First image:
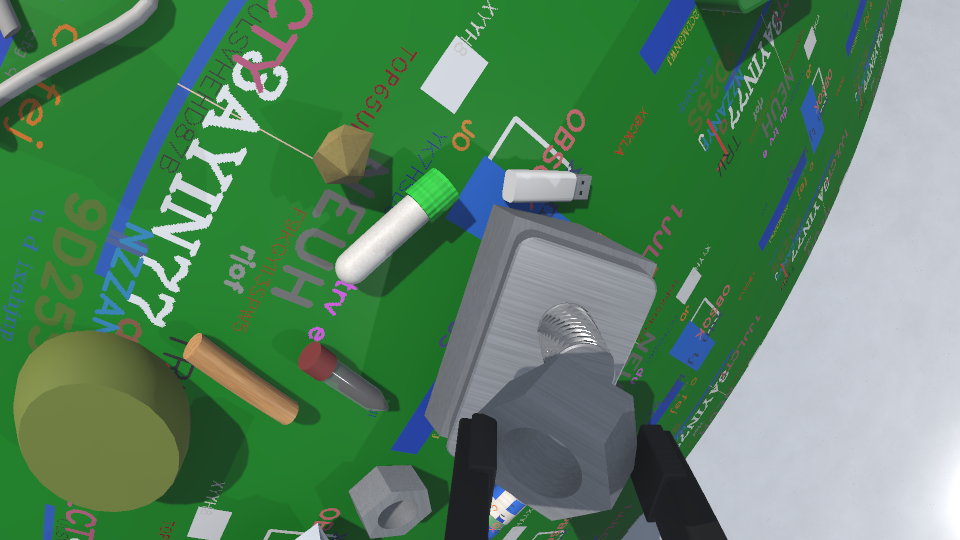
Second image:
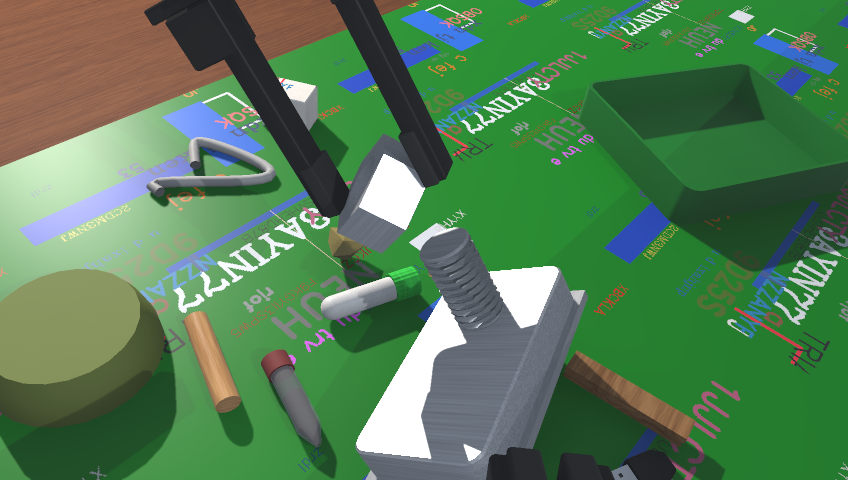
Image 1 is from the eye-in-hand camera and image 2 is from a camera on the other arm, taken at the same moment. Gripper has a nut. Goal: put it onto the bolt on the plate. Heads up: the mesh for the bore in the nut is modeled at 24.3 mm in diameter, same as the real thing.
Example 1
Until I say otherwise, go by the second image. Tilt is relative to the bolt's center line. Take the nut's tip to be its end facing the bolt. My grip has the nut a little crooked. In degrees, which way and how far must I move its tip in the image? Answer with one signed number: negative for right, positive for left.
33°
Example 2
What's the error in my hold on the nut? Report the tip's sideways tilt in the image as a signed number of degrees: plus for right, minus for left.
33°
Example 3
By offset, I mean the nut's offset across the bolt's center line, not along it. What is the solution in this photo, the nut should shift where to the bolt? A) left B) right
B
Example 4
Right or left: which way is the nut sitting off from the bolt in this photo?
left
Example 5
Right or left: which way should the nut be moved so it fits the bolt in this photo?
right
